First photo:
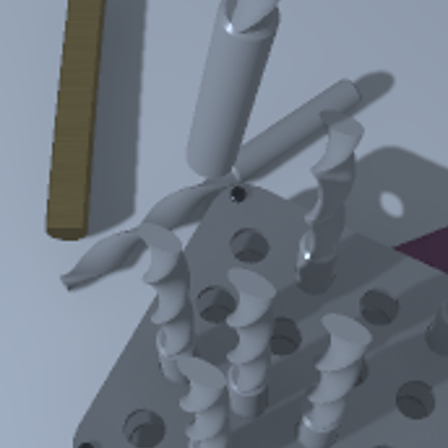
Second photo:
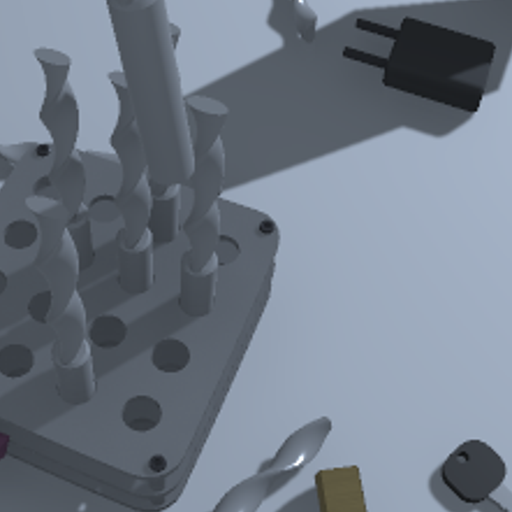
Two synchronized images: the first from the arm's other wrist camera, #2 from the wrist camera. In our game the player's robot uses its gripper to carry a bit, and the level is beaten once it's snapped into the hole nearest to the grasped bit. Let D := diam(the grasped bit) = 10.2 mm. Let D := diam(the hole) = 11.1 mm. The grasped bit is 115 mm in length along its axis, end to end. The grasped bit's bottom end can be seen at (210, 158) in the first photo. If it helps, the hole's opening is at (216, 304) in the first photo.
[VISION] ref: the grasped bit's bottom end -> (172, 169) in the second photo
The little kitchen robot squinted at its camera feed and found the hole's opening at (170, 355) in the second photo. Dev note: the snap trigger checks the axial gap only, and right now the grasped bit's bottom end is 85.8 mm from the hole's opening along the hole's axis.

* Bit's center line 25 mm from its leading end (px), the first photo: (227, 94)
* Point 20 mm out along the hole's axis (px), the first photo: (214, 277)
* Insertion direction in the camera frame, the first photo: [-0.09, 0.52, 0.85]
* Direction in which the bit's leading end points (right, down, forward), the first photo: [-0.23, 0.51, 0.83]
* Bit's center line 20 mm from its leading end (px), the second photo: (158, 107)
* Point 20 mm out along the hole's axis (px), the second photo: (171, 321)
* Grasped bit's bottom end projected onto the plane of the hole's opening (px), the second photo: (169, 355)
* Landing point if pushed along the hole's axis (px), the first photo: (217, 304)
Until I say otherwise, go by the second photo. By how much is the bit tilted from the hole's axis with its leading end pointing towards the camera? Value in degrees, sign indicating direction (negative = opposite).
0
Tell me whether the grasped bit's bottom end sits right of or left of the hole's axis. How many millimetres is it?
0.2 mm left
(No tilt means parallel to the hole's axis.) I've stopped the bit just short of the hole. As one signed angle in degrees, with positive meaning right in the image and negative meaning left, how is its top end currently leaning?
-8°
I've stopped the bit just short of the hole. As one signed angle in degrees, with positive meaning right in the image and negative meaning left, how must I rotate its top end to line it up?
8°
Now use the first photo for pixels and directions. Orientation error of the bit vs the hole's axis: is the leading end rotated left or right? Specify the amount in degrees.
8° left
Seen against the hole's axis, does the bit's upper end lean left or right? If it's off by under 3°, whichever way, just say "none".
Right
